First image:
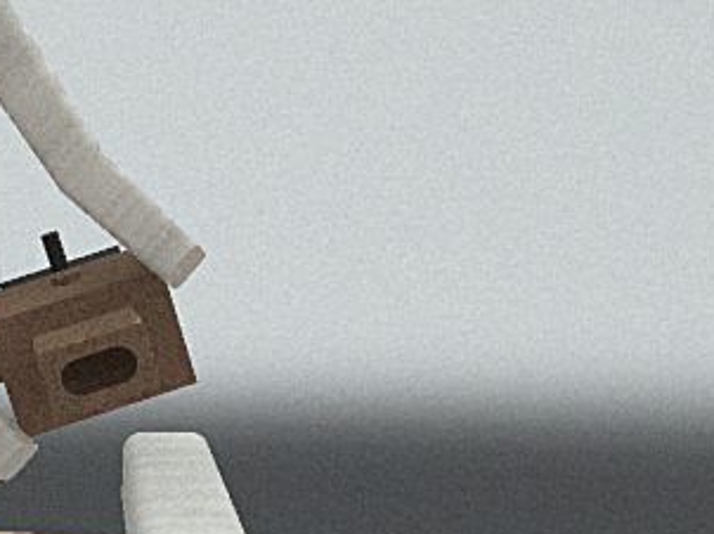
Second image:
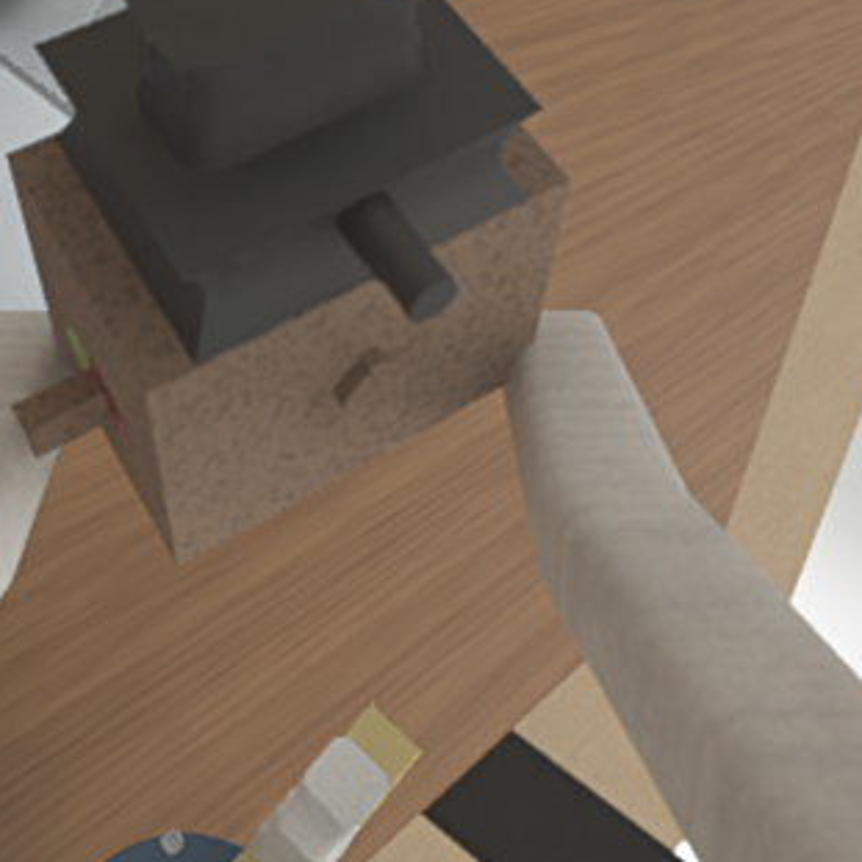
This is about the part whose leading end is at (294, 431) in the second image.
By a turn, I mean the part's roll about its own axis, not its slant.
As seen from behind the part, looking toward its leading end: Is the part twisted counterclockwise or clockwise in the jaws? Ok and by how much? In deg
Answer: counterclockwise, 31°
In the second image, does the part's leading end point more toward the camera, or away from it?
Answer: away
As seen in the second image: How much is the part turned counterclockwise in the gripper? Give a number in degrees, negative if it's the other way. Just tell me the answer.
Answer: 31
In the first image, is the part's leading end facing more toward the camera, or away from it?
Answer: toward
